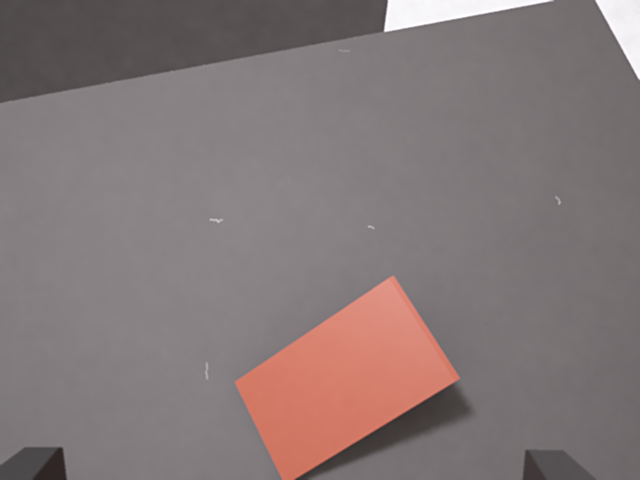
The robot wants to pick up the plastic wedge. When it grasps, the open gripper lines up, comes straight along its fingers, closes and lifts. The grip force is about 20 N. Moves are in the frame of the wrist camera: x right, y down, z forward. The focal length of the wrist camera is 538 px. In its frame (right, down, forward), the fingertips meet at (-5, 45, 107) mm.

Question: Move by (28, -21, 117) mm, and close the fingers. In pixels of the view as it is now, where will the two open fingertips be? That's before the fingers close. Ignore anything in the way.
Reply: (264, 296) and (484, 296)

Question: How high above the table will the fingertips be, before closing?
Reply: 9 mm

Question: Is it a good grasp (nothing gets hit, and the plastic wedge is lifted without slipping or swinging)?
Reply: No.
